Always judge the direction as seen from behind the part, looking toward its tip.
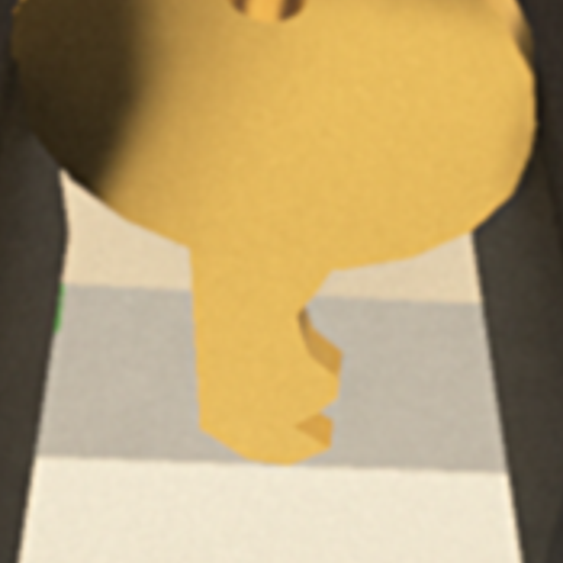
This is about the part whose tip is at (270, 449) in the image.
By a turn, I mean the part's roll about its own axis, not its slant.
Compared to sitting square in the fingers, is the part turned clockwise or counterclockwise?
clockwise
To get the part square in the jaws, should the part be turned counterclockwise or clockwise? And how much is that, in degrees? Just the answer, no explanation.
counterclockwise, 9°
